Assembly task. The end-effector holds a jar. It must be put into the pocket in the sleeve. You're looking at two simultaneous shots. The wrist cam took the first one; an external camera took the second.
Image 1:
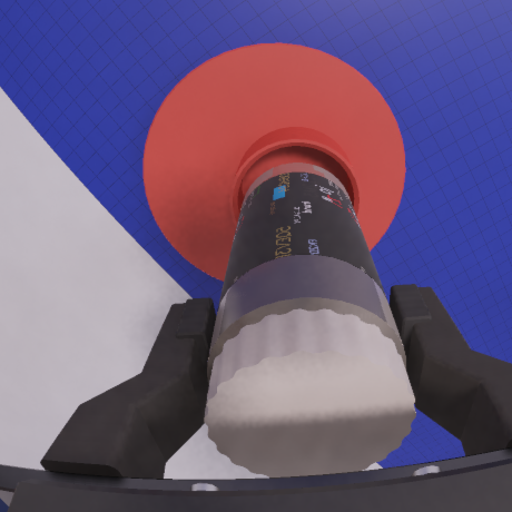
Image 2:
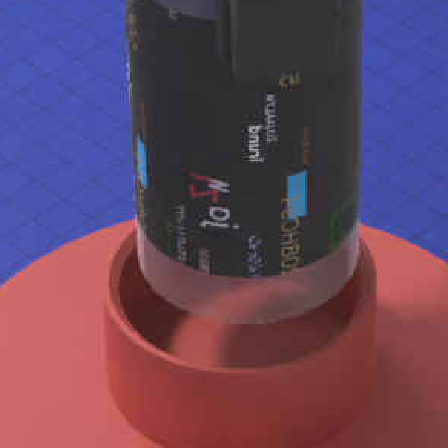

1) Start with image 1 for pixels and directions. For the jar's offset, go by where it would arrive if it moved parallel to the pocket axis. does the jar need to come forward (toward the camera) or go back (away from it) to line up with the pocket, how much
forward, 2 mm
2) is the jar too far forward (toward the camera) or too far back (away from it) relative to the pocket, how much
too far back, 2 mm
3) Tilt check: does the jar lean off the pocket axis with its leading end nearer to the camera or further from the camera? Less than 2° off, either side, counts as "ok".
ok
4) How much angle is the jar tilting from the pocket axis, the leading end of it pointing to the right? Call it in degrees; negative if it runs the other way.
0
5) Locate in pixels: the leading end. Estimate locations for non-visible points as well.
(296, 213)
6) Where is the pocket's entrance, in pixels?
(296, 204)
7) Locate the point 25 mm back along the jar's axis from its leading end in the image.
(298, 240)
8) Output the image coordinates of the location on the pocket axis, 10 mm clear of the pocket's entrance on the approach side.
(296, 213)
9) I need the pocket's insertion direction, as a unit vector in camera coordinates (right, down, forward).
[-0.09, -0.57, 0.82]
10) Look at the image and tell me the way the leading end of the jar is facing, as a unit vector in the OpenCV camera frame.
[-0.09, -0.56, 0.82]
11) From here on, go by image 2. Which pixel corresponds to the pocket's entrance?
(239, 277)
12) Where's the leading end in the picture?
(248, 255)
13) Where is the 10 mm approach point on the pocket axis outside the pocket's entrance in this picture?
(238, 241)
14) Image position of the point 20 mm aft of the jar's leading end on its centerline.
(246, 182)
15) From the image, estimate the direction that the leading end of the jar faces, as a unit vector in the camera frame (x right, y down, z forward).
[0.03, 0.78, 0.62]
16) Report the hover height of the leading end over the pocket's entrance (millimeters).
6 mm
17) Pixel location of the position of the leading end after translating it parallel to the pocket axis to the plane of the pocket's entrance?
(248, 276)
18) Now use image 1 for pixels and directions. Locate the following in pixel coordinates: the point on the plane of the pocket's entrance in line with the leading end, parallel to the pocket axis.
(296, 208)
